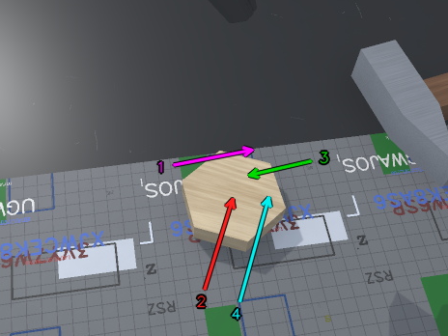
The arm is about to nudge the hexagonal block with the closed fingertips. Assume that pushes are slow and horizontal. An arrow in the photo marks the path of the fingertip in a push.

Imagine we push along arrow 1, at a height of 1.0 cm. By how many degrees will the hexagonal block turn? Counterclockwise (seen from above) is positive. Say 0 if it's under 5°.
-20
